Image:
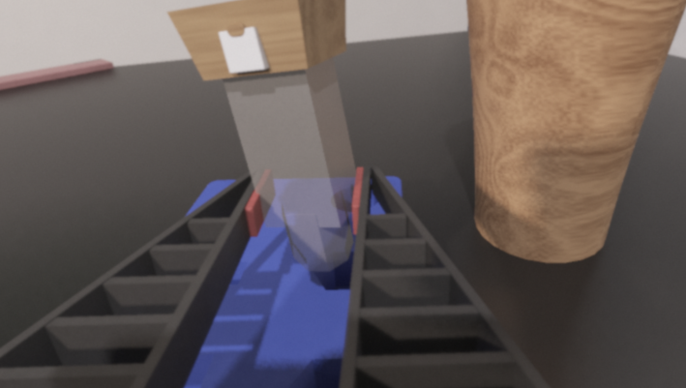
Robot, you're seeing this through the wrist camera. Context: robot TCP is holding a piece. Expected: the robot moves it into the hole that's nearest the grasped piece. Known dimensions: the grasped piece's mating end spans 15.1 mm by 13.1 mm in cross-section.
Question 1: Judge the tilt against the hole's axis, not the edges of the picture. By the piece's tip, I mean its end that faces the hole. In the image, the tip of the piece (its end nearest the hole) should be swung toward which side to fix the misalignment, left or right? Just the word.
left
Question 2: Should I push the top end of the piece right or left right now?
Right
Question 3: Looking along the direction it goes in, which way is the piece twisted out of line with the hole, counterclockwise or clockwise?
It's twisted 16° clockwise out of line.
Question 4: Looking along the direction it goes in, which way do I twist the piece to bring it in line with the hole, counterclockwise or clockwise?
Twist it 16° counterclockwise.
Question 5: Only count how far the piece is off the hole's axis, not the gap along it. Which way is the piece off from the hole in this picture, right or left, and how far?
Left, 4.4 mm
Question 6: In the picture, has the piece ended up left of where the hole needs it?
Yes
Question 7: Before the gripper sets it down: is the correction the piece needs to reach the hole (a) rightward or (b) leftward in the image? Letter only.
a
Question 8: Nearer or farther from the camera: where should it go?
farther
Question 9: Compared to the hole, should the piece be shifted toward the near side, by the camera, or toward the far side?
Toward the far side, 10.2 mm.
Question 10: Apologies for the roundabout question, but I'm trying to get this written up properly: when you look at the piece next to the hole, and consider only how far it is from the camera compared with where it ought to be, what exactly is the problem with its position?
It's too close to the camera
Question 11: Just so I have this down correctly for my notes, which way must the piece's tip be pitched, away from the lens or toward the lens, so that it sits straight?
Away
